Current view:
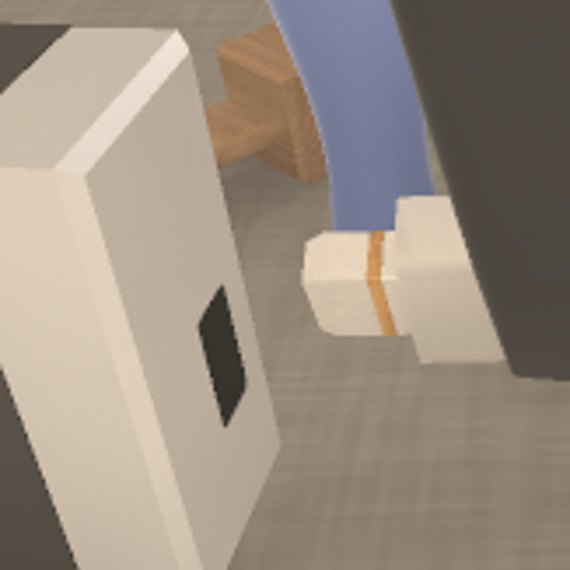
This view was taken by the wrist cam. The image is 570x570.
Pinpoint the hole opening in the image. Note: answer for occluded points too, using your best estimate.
(223, 356)
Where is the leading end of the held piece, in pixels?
(314, 286)
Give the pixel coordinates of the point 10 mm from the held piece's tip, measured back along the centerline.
(418, 284)
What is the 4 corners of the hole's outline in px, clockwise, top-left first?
(222, 280), (248, 384), (224, 431), (196, 325)
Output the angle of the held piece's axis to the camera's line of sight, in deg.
78°
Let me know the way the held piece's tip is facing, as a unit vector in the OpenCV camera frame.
[-1.00, 0.03, -0.01]
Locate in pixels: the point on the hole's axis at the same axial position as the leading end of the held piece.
(285, 358)
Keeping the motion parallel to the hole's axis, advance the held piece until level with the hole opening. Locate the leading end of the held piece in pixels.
(255, 284)
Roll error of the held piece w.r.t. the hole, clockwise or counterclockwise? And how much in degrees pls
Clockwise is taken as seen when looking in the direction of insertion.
Counterclockwise, 24°
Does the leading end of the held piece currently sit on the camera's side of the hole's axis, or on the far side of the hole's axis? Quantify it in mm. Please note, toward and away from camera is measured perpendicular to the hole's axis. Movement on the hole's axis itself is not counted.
Far side, 6.9 mm
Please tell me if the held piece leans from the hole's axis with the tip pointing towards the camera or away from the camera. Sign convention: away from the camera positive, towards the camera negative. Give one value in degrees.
-6
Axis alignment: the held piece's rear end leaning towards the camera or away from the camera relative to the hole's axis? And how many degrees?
Away, 6°
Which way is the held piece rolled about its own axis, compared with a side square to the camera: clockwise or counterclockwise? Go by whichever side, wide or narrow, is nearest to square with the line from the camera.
Clockwise
